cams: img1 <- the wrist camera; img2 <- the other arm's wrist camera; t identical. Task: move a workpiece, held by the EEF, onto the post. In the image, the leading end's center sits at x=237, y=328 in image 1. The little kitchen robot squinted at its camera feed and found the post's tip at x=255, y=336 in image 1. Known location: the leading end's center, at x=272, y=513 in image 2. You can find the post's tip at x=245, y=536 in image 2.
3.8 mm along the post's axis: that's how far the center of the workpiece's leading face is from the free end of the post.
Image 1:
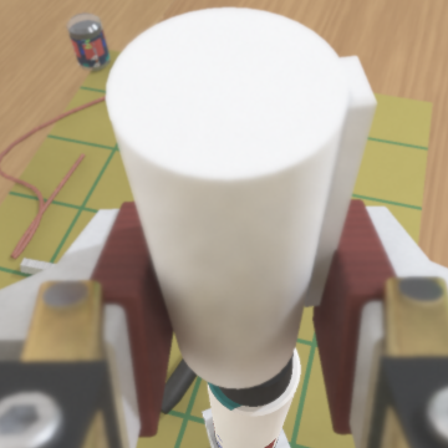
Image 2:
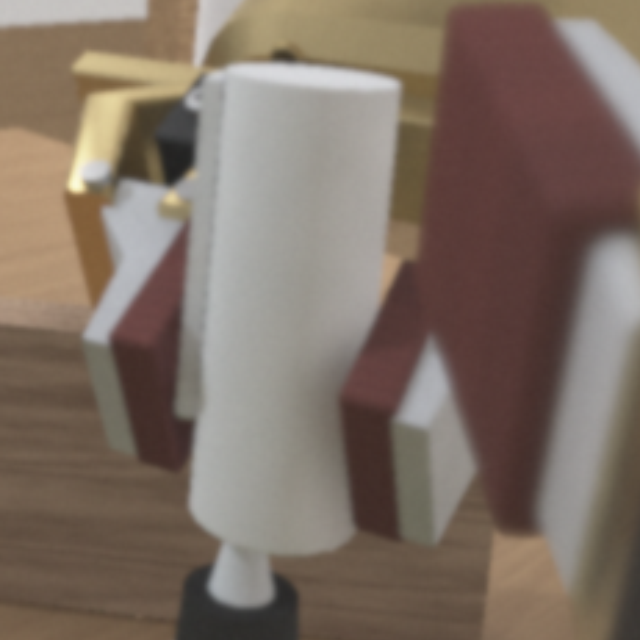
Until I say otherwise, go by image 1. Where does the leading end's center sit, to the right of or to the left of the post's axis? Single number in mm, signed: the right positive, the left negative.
-3.2
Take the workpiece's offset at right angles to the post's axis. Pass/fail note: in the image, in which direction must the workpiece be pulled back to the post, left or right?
Right
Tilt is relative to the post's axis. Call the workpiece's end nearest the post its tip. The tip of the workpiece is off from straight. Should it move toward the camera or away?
away
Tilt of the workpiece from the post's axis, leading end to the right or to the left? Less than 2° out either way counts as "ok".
ok
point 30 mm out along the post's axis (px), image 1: x=263, y=254
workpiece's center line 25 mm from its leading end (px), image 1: x=234, y=253
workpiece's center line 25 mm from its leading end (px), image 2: x=290, y=315
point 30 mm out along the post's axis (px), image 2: x=265, y=297
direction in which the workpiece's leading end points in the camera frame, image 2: [-0.08, 0.99, 0.12]
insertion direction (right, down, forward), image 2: [-0.07, 0.99, 0.08]
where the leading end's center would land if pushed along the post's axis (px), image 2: x=269, y=543
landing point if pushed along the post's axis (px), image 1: x=237, y=336
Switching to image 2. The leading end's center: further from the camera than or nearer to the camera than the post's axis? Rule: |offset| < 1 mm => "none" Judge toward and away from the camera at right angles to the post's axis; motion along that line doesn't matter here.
nearer
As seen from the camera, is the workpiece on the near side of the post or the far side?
near
